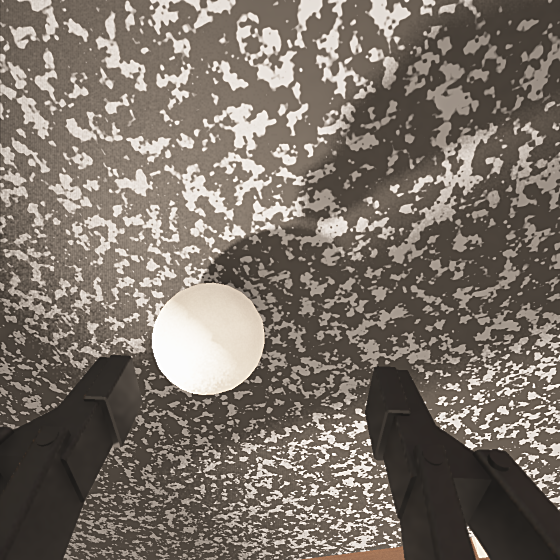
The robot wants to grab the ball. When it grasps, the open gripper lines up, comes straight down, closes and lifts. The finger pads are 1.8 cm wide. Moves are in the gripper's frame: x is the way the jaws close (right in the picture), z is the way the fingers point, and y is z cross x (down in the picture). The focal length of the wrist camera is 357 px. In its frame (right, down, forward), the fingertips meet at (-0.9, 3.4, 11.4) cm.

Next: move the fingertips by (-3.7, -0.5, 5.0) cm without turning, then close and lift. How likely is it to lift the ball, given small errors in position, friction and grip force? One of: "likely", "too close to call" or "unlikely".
too close to call

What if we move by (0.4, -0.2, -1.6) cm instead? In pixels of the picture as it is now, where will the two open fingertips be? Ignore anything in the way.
(127, 417) and (392, 430)

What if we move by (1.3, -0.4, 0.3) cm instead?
(180, 365) and (412, 375)

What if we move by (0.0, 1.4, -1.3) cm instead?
(129, 444) and (369, 456)

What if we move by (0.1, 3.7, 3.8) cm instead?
(185, 375) and (345, 382)

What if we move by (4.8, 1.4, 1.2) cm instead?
(285, 390) and (489, 399)

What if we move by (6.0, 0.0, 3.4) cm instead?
(319, 323) and (506, 330)
